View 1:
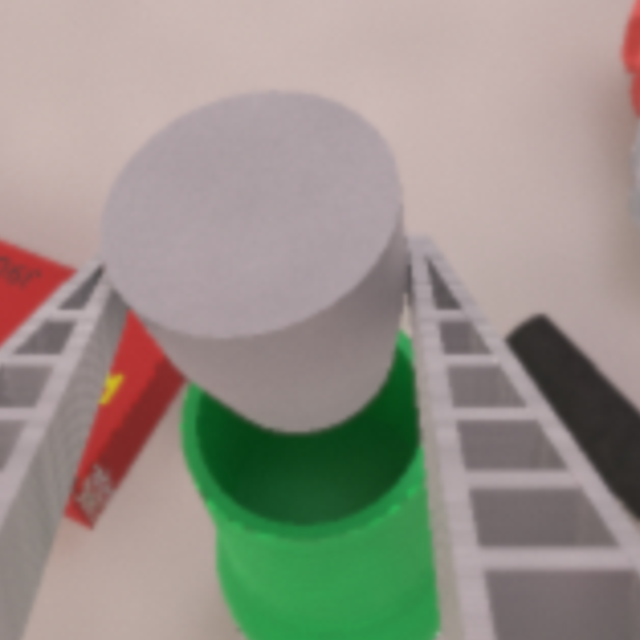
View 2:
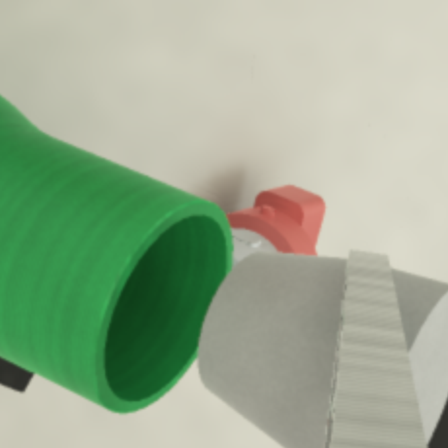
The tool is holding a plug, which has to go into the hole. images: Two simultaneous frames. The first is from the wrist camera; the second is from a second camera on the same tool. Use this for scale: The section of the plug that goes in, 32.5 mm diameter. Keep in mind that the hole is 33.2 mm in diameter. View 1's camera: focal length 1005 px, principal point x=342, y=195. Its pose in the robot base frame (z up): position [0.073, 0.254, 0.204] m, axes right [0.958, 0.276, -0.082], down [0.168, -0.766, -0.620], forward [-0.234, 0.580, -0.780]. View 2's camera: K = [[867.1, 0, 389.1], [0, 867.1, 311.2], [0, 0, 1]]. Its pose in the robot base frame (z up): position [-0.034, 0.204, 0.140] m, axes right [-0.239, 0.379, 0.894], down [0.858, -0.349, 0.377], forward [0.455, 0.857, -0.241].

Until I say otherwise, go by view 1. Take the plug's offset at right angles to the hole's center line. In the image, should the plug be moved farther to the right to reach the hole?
No
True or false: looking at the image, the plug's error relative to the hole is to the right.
True
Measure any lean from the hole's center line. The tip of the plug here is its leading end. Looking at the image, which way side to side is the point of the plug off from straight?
Right
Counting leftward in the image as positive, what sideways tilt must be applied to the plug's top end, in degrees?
-5°
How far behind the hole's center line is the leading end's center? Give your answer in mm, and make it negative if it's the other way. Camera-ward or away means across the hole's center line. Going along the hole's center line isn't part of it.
4
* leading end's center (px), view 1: x=304, y=347
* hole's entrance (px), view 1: x=310, y=411
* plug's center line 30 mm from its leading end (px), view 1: x=254, y=219
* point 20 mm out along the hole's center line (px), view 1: x=293, y=341
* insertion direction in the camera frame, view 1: [0.08, 0.62, 0.78]
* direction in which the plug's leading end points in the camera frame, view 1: [0.16, 0.61, 0.78]
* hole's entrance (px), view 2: x=171, y=309
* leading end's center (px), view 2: x=242, y=322
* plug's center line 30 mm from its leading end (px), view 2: x=406, y=385
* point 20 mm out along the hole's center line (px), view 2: x=275, y=356
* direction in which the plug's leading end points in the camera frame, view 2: [-0.90, -0.32, 0.30]
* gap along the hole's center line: 11 mm
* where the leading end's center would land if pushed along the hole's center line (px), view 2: x=185, y=297
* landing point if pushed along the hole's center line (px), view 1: x=313, y=386
